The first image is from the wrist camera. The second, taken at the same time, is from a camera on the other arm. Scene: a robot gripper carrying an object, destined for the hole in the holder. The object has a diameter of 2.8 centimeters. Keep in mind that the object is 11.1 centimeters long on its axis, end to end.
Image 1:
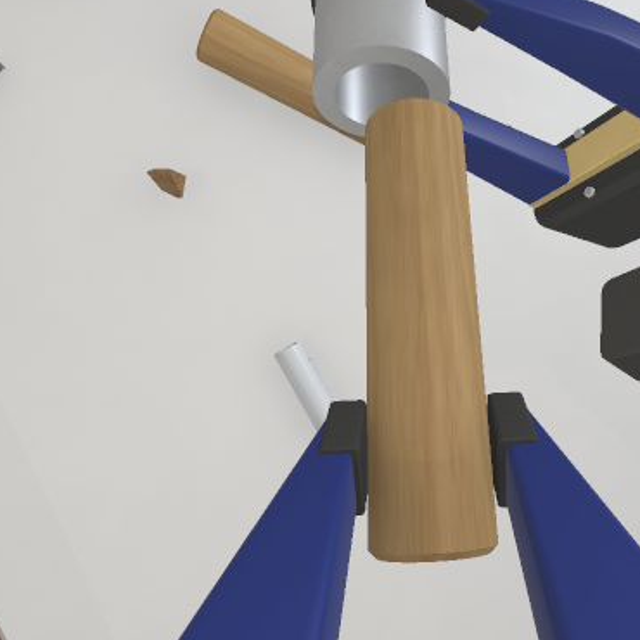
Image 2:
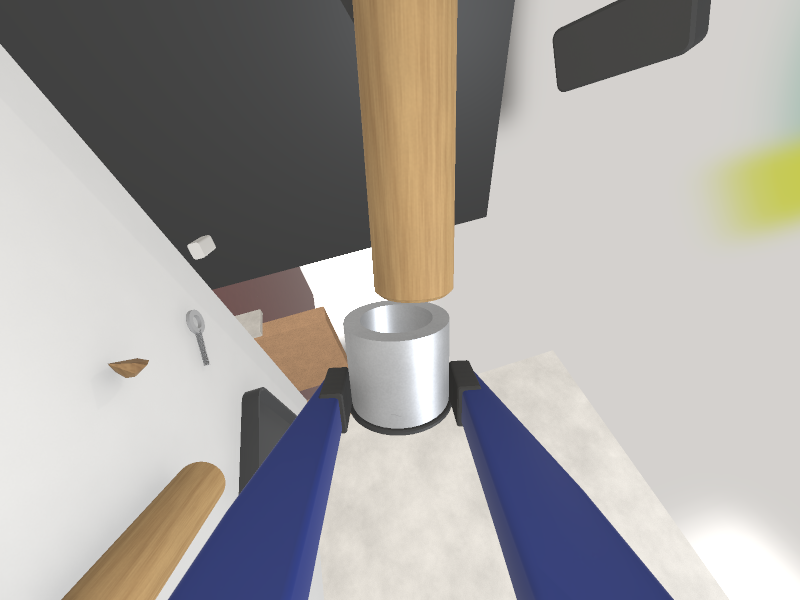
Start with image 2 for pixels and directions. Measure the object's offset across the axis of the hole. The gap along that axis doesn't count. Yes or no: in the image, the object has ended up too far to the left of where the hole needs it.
No
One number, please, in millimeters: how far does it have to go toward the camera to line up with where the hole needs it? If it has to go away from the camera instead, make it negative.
-6 mm
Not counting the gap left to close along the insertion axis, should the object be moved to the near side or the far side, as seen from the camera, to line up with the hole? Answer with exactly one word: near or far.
far
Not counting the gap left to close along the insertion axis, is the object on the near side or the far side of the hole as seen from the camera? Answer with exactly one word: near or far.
near
